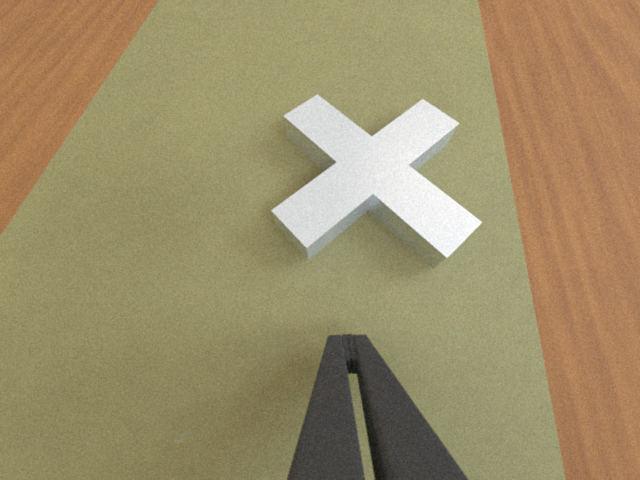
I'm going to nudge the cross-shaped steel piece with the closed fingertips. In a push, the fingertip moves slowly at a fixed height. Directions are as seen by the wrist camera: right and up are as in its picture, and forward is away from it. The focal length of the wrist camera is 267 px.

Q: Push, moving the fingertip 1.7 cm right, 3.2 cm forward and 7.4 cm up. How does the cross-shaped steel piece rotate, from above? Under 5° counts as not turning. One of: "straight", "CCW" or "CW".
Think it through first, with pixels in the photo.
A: The push goes from (346, 340) to (372, 180).
In the photo, it goes mostly up.
The center of mass is at (369, 173).
The push's line passes through the center of mass.
Pushing up, through the center of mass, slides it with almost no turn.
Answer: straight
